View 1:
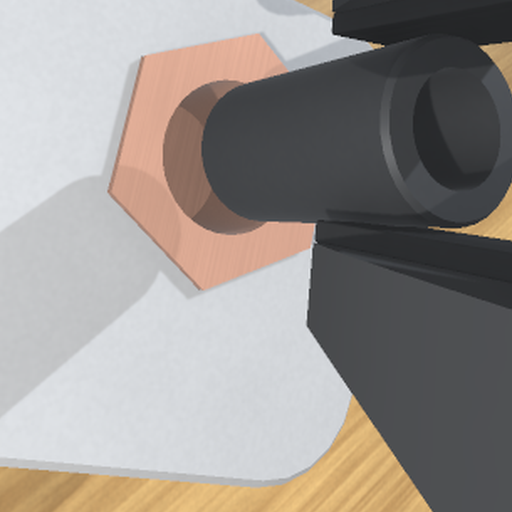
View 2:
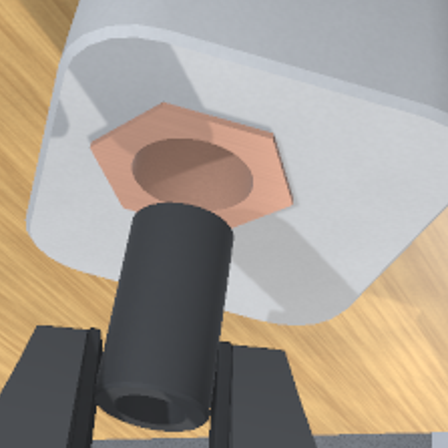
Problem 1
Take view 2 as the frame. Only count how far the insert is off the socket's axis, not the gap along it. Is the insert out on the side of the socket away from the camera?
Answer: Yes
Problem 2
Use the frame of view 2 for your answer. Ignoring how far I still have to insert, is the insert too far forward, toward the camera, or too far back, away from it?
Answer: It's too far back.
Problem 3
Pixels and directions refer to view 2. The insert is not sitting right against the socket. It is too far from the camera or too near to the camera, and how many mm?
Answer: Too far from the camera, by 2 mm.
